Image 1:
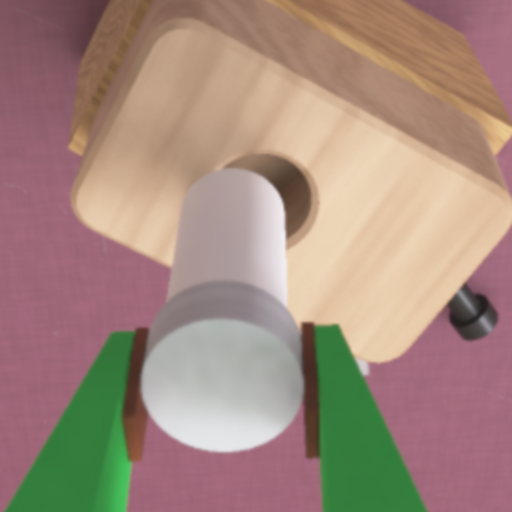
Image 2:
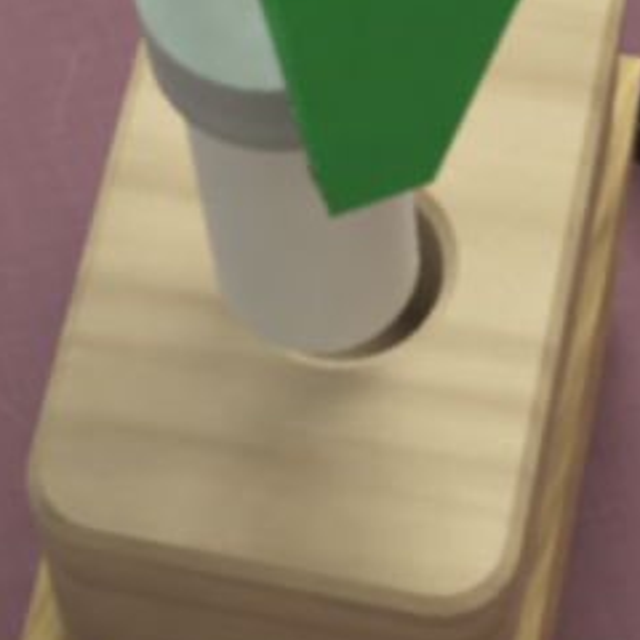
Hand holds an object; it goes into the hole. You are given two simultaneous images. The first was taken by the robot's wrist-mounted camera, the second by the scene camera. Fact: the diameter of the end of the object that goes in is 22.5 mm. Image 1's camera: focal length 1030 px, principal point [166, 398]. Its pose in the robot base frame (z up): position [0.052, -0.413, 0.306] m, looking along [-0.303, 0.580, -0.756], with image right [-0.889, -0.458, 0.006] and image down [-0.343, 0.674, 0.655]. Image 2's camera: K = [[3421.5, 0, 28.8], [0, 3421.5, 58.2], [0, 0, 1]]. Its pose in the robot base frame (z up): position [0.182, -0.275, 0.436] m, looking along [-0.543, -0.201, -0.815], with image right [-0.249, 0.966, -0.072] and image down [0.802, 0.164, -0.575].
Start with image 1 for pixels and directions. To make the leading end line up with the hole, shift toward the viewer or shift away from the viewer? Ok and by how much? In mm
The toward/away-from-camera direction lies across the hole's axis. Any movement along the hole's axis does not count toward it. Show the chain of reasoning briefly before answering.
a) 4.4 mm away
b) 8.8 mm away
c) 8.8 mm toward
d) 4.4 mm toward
Image 1: leading end at [232, 215], hole at [259, 204]
Image 2: leading end at [316, 264], hole at [340, 260]
Let g be the gap along the axis, d the offset away from image 1's camera, and s the offset to the right in image 1
s ≈ -6.1 mm
In image 1 it looks 2.1 mm out along the axis: 0.47 g + 0.88 d + 0.02 s = 2.1
In image 2 it looks -2.6 mm across the axis (right is positive): 0.96 d - 0.27 s = -2.6
Solving: g = 13.0 mm, d = -4.4 mm
So: a
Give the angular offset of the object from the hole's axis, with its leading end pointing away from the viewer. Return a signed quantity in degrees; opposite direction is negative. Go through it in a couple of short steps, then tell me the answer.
If it were straight, the object would be seen about 28° from end-on
It's seen about 26° from end-on
Its back end leans 28 - 26 = 2° toward the viewer, so its leading end points away from the viewer
So: 2
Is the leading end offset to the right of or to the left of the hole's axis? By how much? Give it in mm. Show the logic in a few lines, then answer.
Leading end at [232, 215], hole at [259, 204]
Gap along the axis ≈ 13.2 mm
Pushed straight in, it lands at [233, 186]
Its miss has a component of 26.8 px to the left
Scale that way ≈ 4.38 px/mm
Offset = 26.8 / 4.38 = 6.1 mm
So: 6.1 mm left
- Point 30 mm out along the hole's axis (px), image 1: [259, 273]
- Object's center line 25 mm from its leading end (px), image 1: [228, 270]
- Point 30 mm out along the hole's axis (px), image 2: [336, 135]
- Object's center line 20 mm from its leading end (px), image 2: [305, 182]
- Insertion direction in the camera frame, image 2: [0.09, 0.50, 0.86]
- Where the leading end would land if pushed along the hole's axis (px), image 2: [319, 316]
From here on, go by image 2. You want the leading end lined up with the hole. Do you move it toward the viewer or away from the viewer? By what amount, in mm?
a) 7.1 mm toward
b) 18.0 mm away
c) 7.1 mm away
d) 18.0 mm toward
c
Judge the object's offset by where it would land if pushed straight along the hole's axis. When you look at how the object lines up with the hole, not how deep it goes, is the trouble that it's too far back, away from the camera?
No
